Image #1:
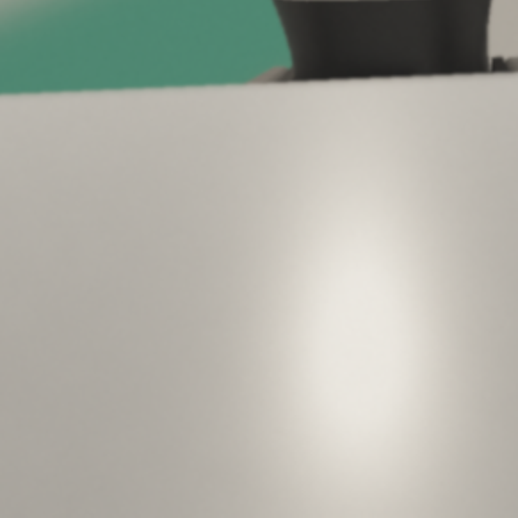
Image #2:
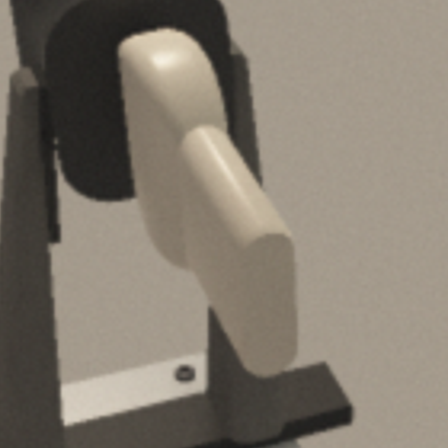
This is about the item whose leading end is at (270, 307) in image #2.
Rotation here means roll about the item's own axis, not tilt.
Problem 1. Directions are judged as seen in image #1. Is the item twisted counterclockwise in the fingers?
No
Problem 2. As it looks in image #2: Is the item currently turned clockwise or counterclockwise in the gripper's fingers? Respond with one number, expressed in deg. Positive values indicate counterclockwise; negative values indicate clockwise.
4
